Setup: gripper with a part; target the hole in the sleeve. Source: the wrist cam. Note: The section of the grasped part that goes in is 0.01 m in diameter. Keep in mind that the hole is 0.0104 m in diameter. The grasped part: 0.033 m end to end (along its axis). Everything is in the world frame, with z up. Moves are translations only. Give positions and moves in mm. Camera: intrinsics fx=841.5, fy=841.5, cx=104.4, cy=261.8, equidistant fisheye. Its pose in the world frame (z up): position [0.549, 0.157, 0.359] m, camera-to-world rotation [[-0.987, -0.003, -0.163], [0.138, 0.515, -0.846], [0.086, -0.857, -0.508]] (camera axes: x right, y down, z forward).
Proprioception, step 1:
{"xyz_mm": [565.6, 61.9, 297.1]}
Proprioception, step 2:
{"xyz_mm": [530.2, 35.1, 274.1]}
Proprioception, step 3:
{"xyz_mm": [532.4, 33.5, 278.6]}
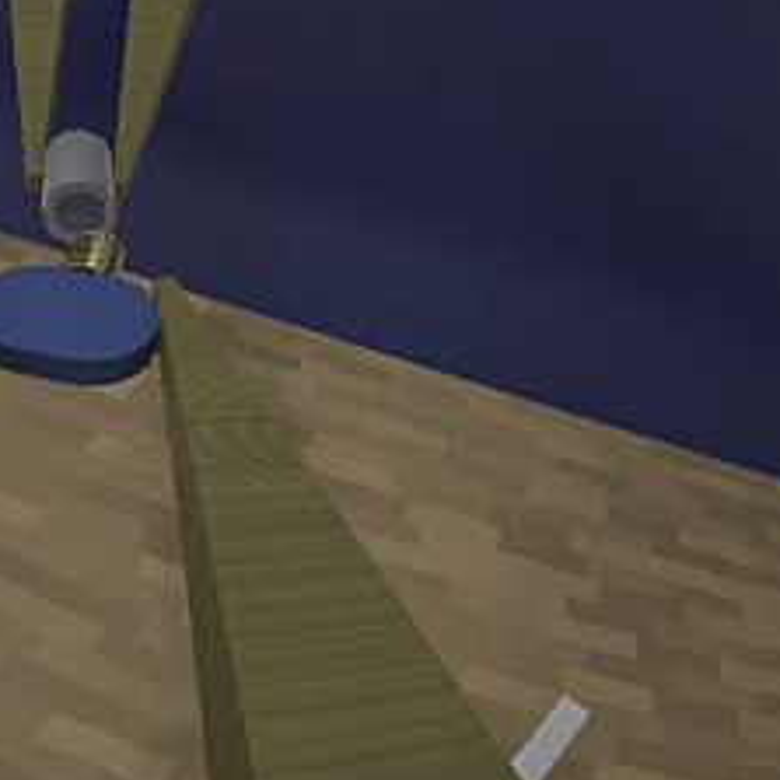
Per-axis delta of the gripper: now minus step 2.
[2.2, -1.6, 4.5]

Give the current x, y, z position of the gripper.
[532.4, 33.5, 278.6]
